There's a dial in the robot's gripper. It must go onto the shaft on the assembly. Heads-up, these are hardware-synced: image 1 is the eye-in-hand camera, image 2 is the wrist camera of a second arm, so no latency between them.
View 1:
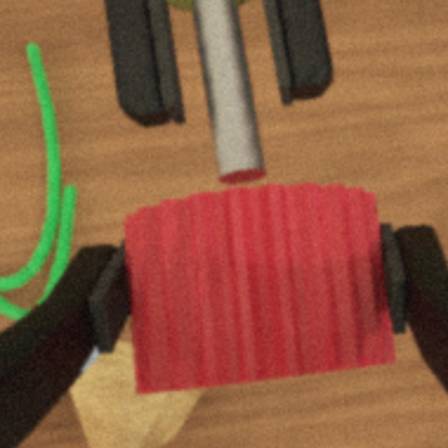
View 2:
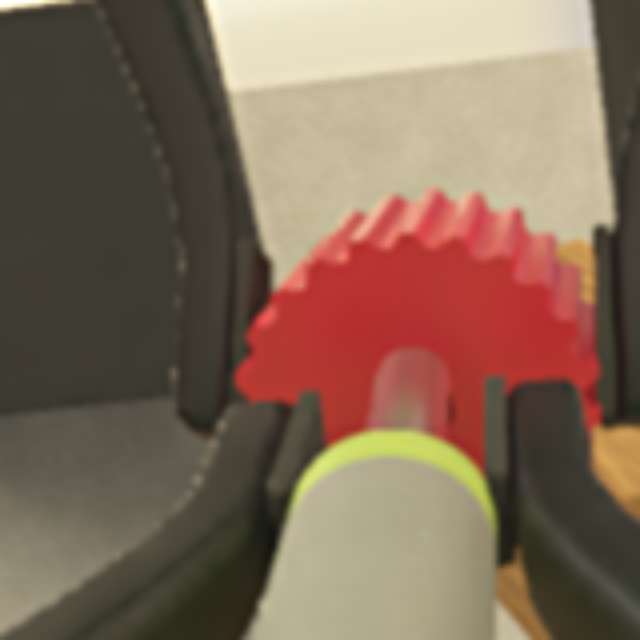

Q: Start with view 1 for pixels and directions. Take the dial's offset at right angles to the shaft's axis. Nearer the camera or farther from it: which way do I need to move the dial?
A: Nearer the camera.

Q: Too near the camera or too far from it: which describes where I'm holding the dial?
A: Too far from it.

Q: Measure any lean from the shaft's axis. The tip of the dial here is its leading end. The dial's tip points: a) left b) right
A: b

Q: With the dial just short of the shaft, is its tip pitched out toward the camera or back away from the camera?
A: Out toward the camera

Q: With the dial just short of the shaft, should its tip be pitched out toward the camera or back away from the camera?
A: Back away from the camera
